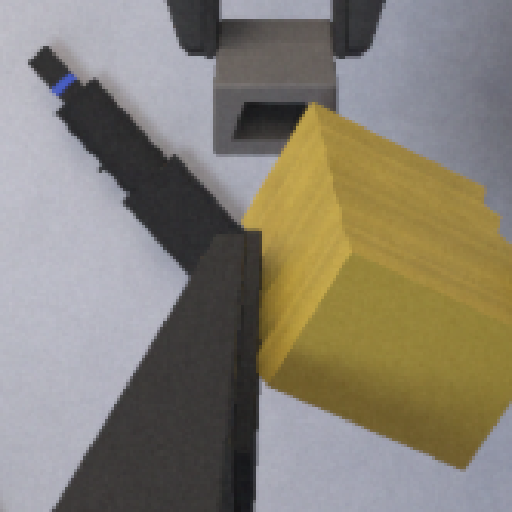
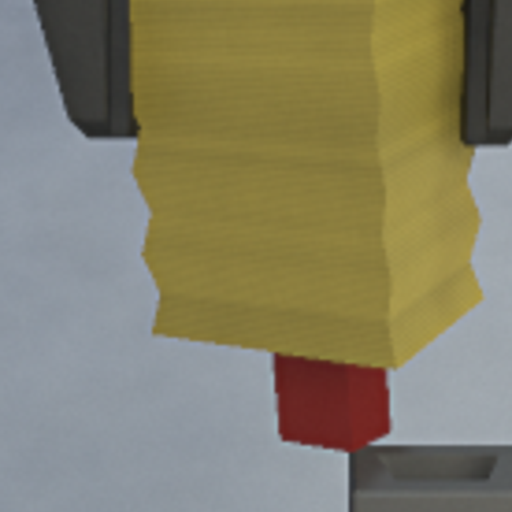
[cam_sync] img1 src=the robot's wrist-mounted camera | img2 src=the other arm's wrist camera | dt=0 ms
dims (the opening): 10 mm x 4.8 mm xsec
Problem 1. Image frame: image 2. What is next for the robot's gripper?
Tilt the gripped insert's back end 4° to the right, pivoting on its tip. Twist it 29° anticlockwise, as seen from its back end. Move the gripped insert 9.0 mm to the right and 4.6 mm toward the viewer. Then guide it straight in.
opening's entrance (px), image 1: (275, 121)
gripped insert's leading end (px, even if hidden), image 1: (351, 162)
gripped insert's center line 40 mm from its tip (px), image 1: (408, 361)
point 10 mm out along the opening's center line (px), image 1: (274, 160)
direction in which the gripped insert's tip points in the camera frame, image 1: [-0.09, -0.31, 0.95]
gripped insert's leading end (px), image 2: (329, 436)
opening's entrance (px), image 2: (440, 467)
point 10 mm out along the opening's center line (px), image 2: (443, 350)
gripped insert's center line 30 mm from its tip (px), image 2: (300, 76)
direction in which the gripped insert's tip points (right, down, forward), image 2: [0.07, 0.93, 0.37]
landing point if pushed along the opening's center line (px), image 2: (329, 441)
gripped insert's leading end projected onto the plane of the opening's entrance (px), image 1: (351, 160)
